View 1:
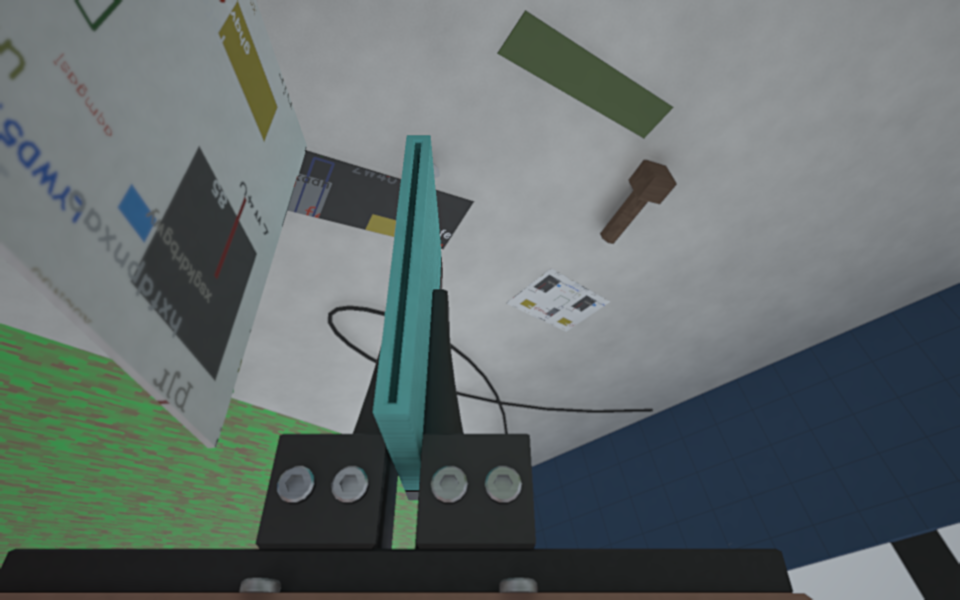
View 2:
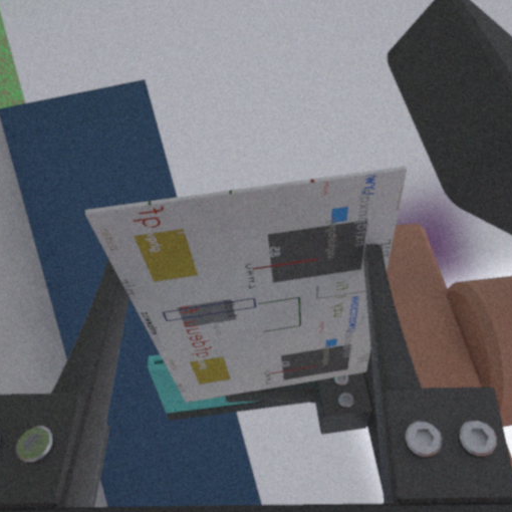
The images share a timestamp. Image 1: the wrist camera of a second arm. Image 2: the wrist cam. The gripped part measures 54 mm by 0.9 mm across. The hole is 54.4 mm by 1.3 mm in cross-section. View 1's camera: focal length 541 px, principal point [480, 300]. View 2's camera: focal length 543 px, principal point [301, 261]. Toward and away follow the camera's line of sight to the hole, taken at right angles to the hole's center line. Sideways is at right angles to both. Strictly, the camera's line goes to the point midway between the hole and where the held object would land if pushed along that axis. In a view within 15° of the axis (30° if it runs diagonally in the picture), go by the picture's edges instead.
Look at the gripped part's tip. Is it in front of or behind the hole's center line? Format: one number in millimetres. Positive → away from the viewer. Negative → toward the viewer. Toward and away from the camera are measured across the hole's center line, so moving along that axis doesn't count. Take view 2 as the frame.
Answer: -17.0

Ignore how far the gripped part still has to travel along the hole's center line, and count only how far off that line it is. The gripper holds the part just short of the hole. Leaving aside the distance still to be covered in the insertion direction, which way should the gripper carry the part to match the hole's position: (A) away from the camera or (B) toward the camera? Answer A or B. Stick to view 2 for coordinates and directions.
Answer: A

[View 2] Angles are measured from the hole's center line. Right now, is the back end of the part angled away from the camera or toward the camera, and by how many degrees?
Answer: Toward the camera, 3 degrees

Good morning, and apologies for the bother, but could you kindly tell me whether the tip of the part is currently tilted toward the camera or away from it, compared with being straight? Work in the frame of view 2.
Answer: Away

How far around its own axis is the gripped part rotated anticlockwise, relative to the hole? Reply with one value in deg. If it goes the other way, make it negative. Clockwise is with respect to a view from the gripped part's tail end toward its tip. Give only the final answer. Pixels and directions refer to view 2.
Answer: 1

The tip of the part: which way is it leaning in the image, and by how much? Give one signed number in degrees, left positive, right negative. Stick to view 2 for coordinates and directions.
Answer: -3°

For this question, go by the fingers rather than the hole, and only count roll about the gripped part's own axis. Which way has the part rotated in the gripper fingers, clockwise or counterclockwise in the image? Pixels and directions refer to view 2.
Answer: Counterclockwise

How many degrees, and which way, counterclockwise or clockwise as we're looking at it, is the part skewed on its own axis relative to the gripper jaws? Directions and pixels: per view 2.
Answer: 9 degrees counterclockwise
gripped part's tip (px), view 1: [269, 264]
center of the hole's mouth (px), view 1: [407, 248]
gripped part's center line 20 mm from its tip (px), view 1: [205, 142]
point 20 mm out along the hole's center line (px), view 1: [390, 151]
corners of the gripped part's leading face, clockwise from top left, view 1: [300, 152], [305, 151], [220, 436], [212, 436]
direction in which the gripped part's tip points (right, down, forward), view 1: [0.05, 0.62, 0.78]
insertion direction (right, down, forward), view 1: [0.00, 0.57, 0.82]
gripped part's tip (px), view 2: [277, 385]
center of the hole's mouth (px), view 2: [238, 352]
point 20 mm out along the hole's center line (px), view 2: [235, 319]
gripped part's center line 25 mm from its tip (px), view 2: [271, 348]
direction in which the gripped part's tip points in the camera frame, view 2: [0.02, 0.57, 0.82]
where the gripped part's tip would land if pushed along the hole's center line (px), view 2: [276, 398]
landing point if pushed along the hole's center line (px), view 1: [287, 300]
